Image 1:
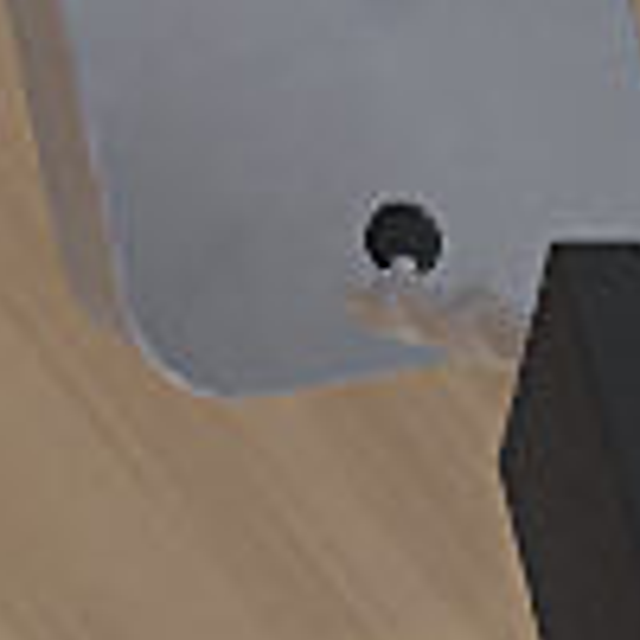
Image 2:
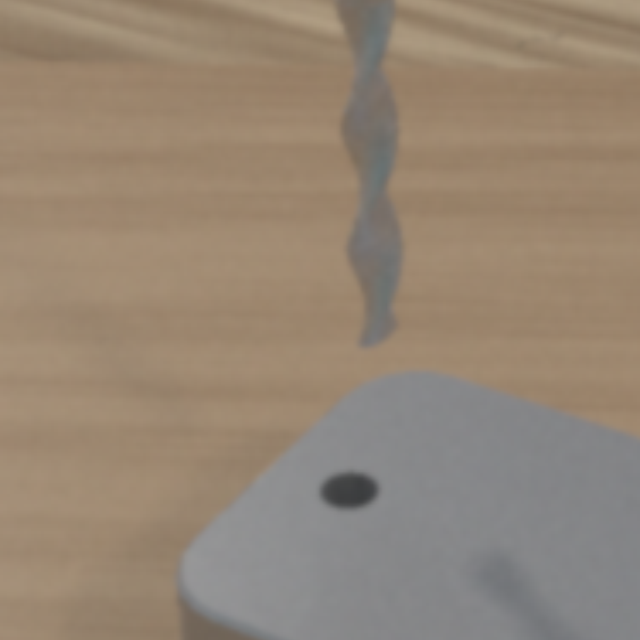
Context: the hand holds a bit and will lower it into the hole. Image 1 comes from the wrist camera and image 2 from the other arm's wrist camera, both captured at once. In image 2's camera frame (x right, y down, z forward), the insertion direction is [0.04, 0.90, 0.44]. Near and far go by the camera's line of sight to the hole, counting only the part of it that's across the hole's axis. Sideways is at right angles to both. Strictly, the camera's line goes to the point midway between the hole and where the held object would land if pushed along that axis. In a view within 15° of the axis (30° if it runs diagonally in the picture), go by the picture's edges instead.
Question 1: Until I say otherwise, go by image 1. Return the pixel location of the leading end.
(372,289)
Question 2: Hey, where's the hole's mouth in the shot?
(403,240)
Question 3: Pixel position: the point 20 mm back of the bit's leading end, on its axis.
(502,326)
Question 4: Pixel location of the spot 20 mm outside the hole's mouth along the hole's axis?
(518,281)
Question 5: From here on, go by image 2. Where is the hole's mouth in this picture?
(349,490)
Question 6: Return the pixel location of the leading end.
(377,333)
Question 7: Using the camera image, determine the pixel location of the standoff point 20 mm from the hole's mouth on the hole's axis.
(338,285)
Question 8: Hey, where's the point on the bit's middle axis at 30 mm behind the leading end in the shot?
(365,19)
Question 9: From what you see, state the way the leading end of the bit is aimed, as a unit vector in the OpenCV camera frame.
[0.03, 0.88, 0.48]
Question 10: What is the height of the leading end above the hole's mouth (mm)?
11.7 mm
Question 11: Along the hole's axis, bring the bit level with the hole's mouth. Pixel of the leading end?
(383,450)
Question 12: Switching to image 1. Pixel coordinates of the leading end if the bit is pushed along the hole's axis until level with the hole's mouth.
(314,264)
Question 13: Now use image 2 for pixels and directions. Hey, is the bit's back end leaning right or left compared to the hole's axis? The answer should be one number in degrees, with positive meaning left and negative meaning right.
0
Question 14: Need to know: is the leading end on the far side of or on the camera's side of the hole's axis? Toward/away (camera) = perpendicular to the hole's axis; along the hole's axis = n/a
far side
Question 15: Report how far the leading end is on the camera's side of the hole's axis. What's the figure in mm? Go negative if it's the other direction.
-5.1
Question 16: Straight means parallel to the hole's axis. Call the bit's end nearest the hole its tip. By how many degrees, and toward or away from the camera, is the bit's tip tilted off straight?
3 degrees, away from the camera.
